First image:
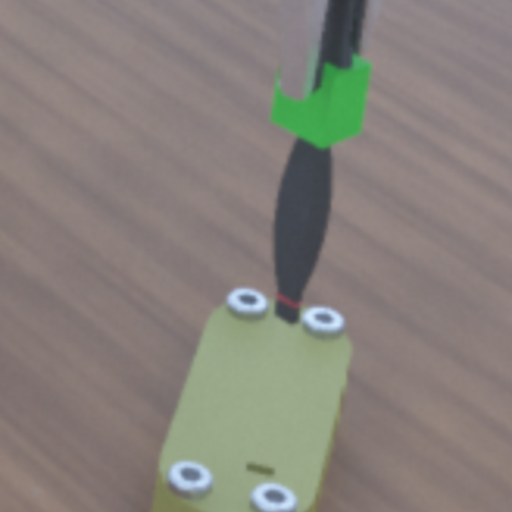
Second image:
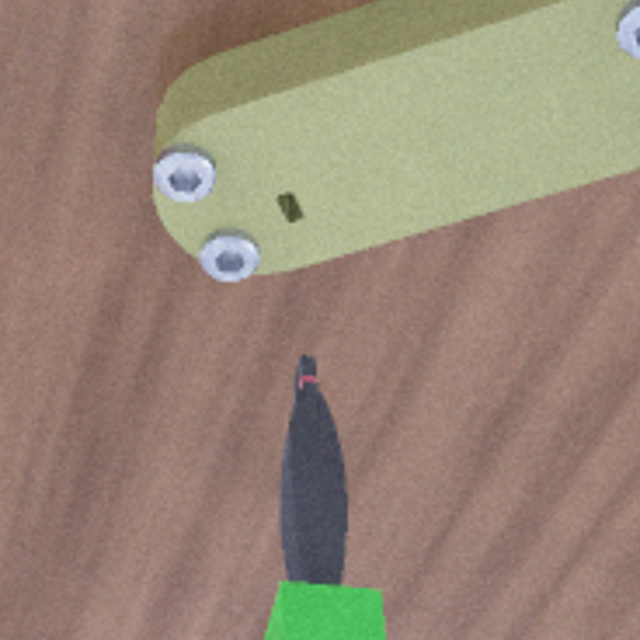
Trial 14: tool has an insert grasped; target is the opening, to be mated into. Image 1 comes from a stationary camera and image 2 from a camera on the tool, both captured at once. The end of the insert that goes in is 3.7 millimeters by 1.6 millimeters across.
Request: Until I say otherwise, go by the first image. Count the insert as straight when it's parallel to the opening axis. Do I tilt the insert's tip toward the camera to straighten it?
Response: No.
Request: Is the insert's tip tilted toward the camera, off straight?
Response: Yes.
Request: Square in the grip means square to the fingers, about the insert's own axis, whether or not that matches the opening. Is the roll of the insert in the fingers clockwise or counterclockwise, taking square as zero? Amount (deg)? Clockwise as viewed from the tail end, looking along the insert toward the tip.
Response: Unclear from this view: probably between 32 deg clockwise and 2 deg clockwise. I'd look again from closer, or from another side.
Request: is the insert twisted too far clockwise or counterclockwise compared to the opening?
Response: clockwise
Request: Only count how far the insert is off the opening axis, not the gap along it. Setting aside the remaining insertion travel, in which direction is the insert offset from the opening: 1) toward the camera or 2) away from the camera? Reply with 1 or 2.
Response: 2
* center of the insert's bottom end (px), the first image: (286, 318)
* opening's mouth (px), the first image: (260, 469)
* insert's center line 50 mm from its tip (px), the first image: (333, 10)
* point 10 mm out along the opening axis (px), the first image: (269, 412)
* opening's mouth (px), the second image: (290, 207)
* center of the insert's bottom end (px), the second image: (304, 368)
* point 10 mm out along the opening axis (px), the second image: (291, 267)
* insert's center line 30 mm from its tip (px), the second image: (319, 606)
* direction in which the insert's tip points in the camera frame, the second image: [-0.05, -0.74, 0.67]
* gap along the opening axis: 25.5 mm
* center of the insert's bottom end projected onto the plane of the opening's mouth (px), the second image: (300, 205)
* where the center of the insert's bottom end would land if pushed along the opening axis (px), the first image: (262, 465)
